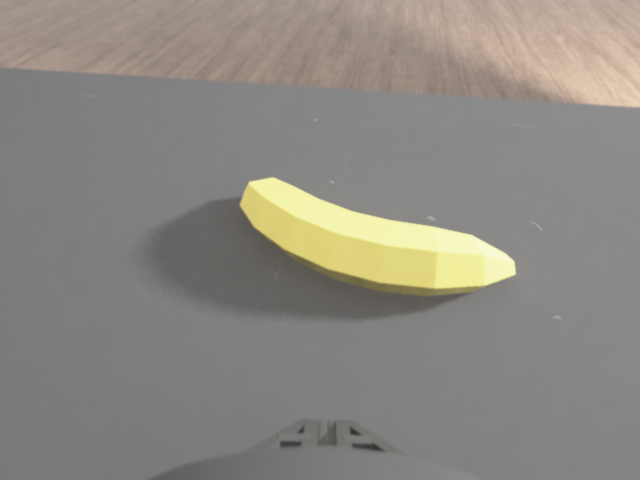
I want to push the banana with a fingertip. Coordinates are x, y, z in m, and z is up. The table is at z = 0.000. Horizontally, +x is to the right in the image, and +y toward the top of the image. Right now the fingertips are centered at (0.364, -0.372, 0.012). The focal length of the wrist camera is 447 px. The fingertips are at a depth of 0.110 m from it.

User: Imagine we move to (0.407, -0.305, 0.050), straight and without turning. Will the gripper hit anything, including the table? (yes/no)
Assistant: no
